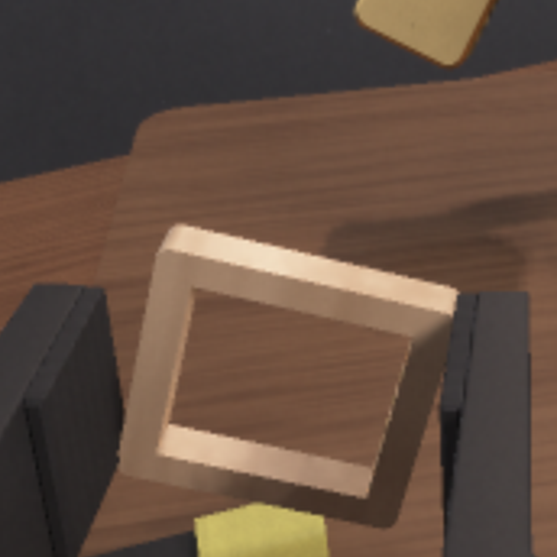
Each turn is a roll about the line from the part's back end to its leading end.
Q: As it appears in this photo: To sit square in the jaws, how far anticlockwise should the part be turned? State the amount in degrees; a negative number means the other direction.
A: 15
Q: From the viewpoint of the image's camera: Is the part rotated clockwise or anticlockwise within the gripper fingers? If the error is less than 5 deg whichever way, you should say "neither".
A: Clockwise
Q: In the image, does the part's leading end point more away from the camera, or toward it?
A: Away
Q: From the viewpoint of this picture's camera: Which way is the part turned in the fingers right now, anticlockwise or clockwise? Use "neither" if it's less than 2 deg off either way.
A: Clockwise
